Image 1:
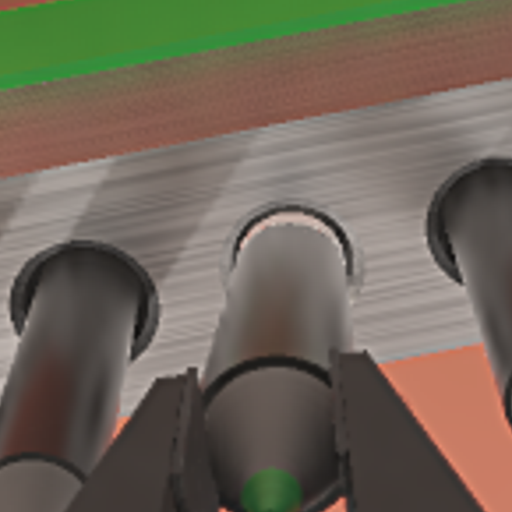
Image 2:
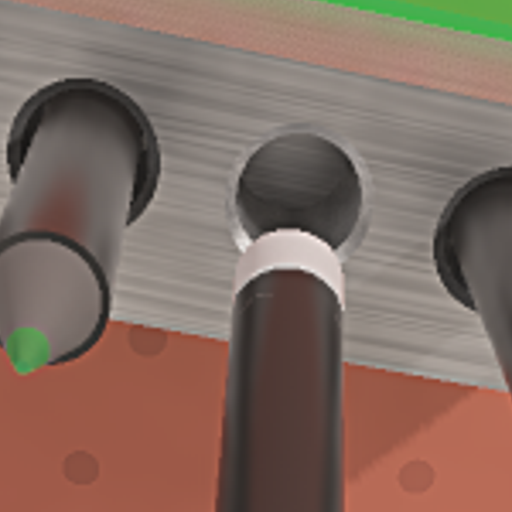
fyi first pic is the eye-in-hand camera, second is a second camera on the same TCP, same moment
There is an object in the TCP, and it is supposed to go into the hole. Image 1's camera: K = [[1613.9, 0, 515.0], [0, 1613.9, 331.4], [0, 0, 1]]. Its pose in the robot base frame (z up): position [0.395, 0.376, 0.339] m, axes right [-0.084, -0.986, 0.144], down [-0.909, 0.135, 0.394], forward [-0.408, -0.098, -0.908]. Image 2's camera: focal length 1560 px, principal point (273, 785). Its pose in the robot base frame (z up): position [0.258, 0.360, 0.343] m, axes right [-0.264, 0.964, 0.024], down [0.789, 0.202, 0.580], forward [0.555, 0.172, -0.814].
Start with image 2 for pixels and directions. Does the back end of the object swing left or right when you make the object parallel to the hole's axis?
Right
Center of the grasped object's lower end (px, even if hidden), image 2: (288, 277)
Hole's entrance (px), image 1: (293, 267)

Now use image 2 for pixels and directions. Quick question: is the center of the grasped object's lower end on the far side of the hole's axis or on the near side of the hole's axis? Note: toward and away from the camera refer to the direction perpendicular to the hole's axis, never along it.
Far side

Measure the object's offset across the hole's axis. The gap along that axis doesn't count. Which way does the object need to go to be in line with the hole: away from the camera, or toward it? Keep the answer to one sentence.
It needs to go toward the camera.

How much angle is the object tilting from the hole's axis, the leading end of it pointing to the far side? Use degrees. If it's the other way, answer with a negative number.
-11

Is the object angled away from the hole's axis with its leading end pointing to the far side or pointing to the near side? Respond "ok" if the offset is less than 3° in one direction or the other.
Near side
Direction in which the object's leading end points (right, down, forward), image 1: [-0.12, -0.20, 0.97]
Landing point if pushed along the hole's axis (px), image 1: (289, 228)
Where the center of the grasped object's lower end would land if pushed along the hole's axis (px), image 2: (285, 243)
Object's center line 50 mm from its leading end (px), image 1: (284, 345)
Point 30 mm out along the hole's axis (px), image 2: (308, 270)
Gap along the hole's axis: 1.46 cm

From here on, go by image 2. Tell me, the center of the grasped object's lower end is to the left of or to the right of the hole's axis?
Left
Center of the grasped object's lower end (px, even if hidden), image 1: (291, 265)
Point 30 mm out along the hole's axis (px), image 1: (297, 353)
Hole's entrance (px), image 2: (299, 202)
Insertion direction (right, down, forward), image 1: [-0.14, -0.39, 0.91]

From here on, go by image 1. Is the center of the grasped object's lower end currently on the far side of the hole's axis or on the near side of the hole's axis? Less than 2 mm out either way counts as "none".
Near side

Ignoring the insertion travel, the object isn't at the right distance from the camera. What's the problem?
It's too close to the camera.
